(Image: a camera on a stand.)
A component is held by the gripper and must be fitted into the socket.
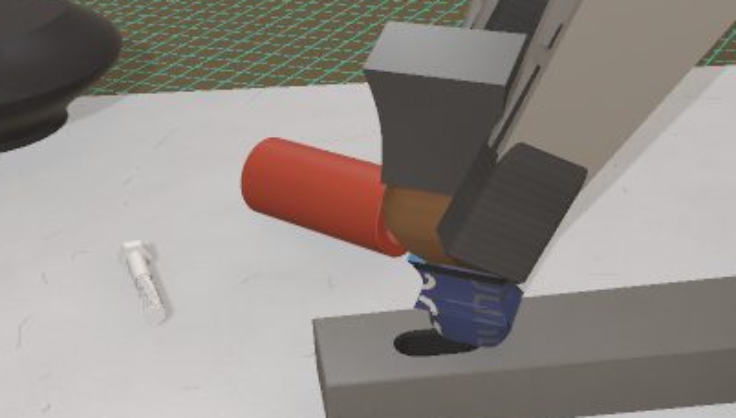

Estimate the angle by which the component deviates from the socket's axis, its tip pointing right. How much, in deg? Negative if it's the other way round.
2
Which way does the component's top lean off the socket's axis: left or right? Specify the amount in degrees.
Left, 2°
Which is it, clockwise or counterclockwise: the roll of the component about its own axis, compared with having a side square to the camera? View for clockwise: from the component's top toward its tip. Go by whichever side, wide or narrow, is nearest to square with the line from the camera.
Clockwise
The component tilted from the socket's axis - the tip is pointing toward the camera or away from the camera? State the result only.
Away
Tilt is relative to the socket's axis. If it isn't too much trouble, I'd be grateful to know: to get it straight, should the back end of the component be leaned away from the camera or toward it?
Away
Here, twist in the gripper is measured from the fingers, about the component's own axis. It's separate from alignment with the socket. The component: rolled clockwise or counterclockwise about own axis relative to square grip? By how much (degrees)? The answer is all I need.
Clockwise, 30°
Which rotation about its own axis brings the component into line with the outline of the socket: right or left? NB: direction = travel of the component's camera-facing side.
Right
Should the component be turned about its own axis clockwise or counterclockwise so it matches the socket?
Counterclockwise
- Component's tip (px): [471, 330]
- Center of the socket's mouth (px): [438, 341]
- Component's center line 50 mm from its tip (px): [448, 92]
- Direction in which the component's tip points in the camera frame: [0.24, 0.72, 0.65]
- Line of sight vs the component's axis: 39°
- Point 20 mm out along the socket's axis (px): [432, 230]
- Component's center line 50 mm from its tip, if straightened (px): [460, 32]
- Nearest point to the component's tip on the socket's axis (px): [437, 332]
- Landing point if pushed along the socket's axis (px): [471, 339]
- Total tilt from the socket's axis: 20°
